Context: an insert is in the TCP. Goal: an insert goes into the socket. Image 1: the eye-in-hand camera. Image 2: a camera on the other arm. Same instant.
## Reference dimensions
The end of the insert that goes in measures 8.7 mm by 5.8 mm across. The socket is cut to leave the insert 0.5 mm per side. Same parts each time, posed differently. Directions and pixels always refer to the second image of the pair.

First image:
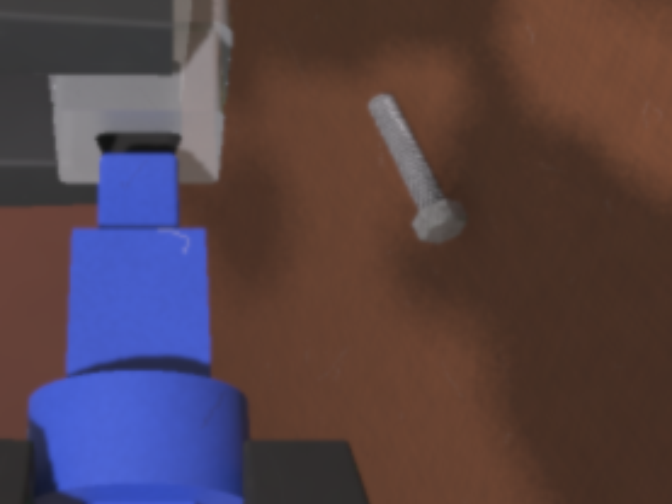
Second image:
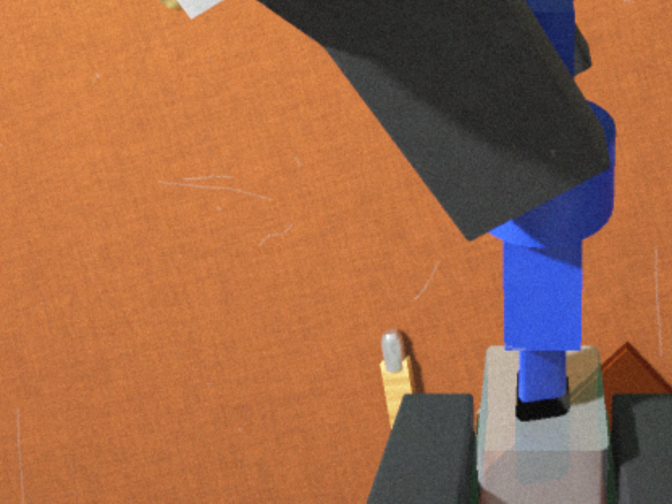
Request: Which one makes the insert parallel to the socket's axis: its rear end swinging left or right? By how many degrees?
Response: 0°
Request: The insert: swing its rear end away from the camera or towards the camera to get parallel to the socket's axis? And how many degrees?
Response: 0°

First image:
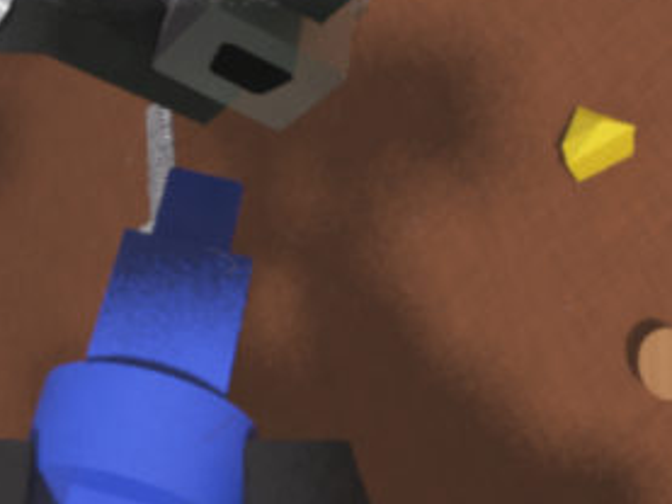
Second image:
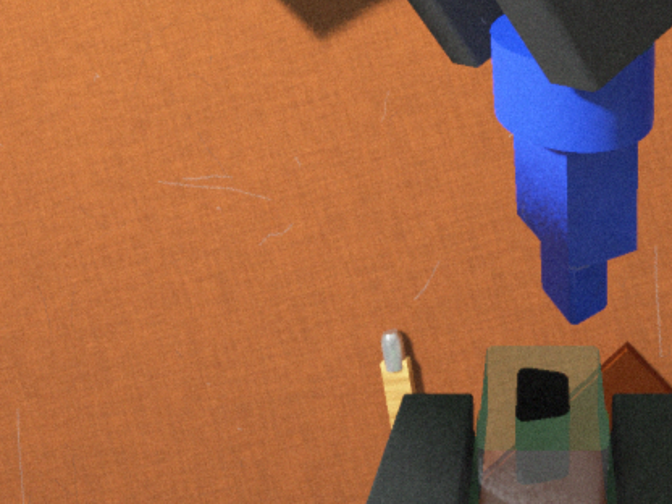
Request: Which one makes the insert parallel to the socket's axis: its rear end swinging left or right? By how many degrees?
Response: 2° right
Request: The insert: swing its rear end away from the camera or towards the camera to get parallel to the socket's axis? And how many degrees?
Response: 2° away

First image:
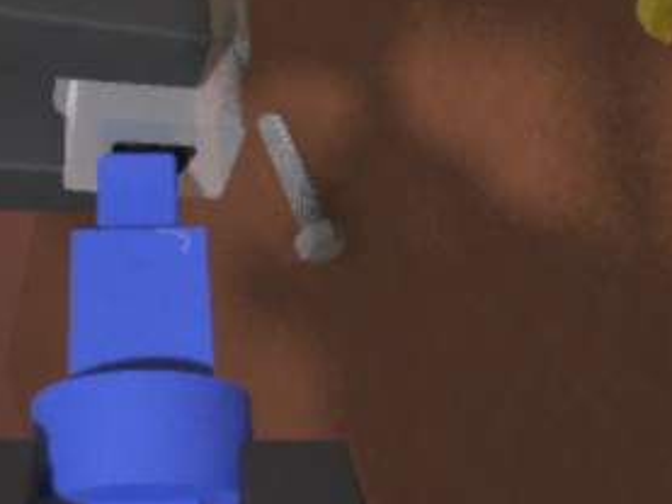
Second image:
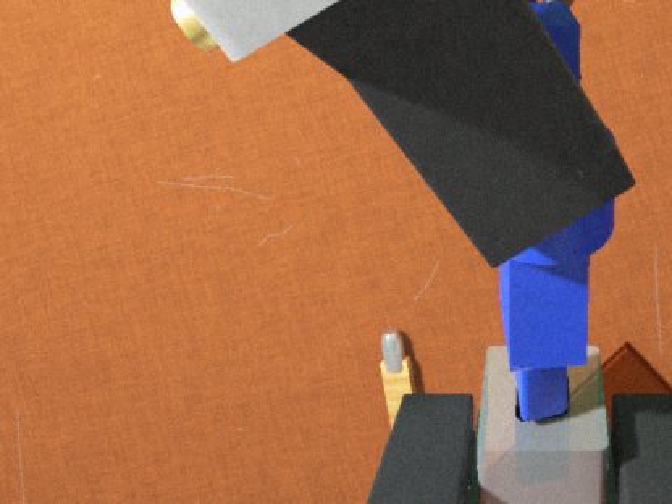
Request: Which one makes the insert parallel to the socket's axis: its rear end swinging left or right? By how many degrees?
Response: 0°
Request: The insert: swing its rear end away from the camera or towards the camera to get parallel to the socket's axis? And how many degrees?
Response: 0°

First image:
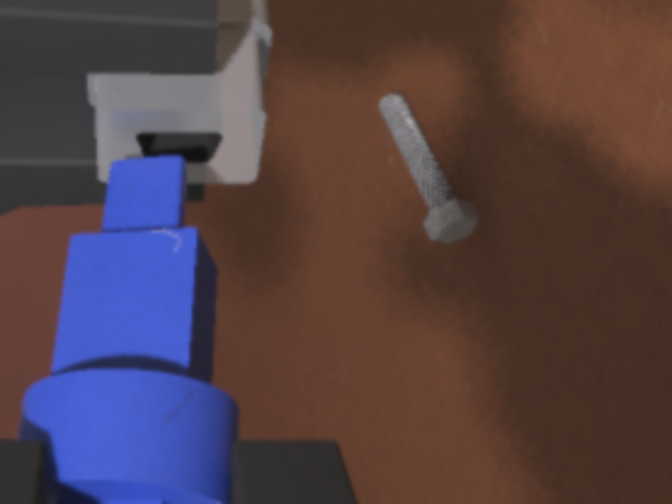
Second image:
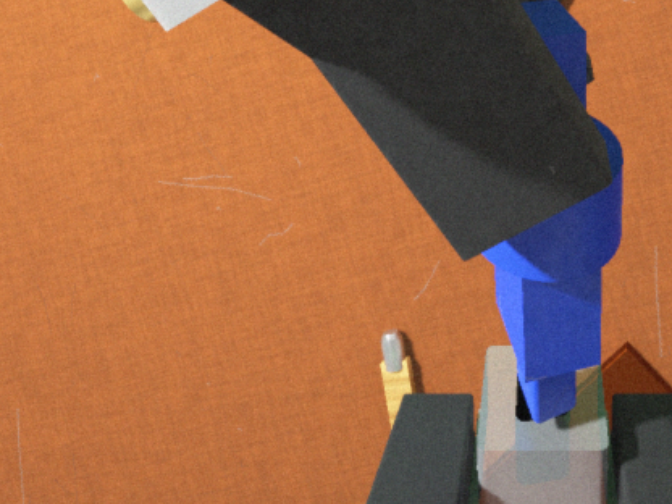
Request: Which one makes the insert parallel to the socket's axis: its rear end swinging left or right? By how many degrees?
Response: 1° right
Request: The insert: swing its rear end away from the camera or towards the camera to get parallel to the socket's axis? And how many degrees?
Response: 5° away

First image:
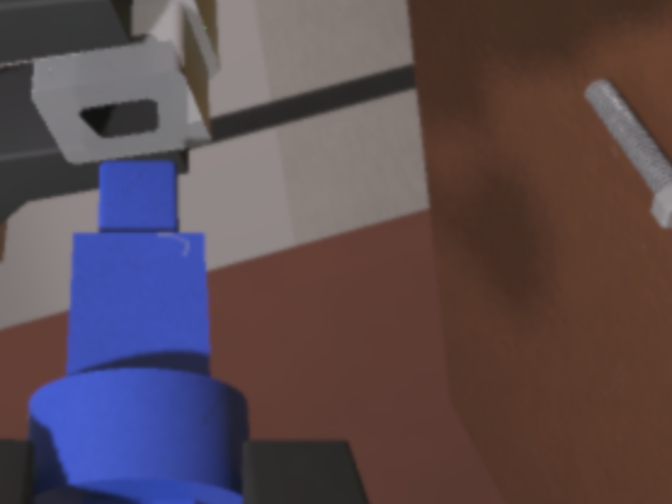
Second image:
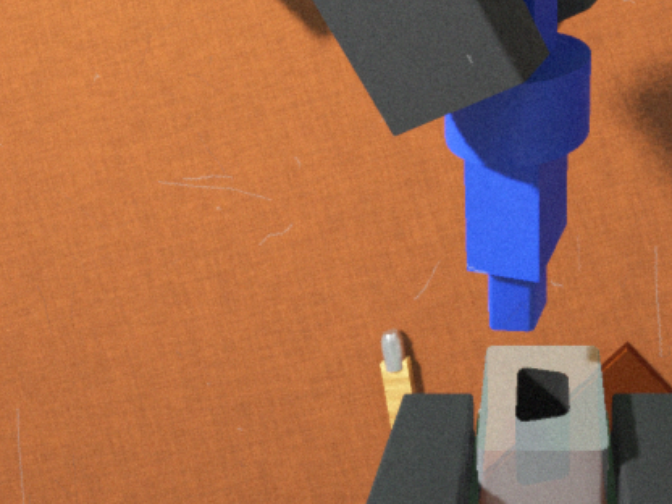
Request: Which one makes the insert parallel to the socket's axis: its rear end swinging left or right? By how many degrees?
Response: 0°
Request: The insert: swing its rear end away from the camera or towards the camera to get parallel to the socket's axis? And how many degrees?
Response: 1° towards

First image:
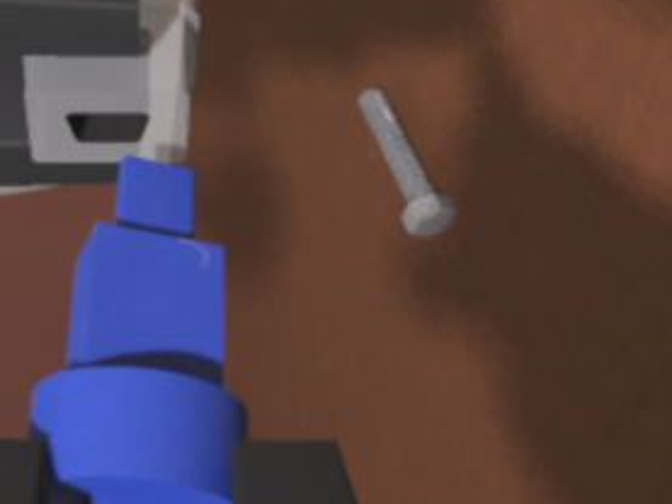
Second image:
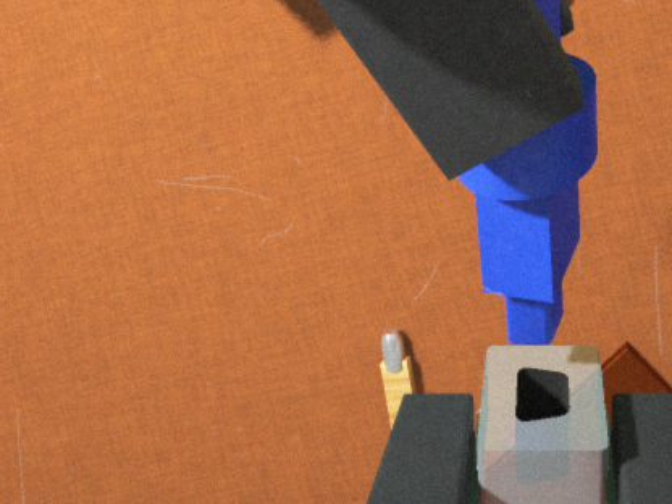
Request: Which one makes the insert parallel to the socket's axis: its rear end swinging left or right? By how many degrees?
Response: 3° right
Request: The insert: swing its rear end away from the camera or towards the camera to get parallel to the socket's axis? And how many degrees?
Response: 3° away
